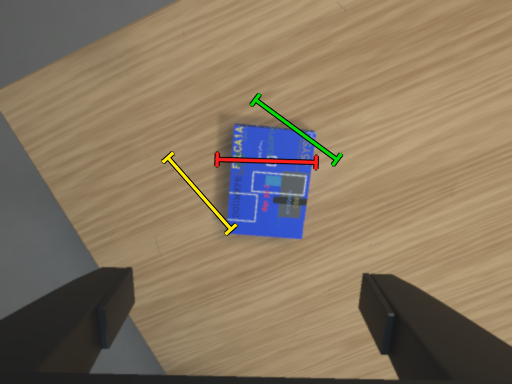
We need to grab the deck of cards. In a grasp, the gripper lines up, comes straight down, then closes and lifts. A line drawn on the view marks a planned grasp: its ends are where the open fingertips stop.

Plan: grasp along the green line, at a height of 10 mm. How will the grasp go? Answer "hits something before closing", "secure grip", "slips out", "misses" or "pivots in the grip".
slips out
